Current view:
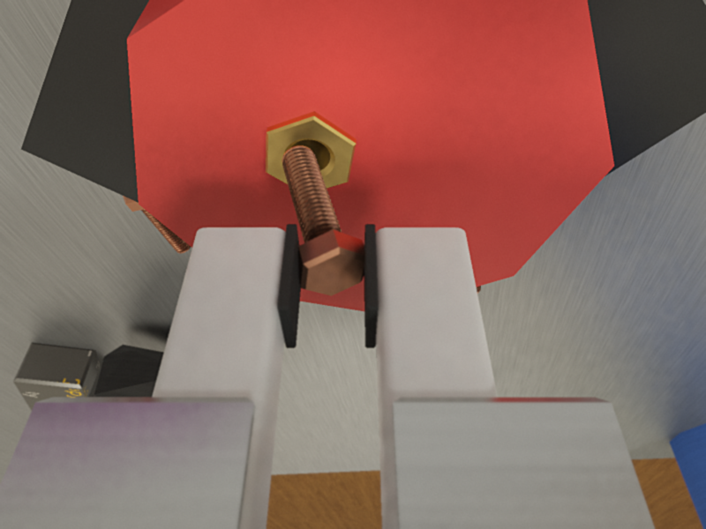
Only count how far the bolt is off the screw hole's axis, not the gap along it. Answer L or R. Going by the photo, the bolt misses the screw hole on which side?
L
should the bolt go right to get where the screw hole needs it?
yes
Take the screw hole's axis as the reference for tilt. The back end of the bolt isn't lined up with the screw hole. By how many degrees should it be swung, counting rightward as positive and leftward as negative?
-15.1°
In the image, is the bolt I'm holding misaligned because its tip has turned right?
No
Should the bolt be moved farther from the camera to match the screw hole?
Yes
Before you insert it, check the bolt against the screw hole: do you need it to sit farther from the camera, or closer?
Farther
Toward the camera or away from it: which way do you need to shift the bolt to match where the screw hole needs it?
Away
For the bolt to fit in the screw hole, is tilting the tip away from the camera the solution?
No
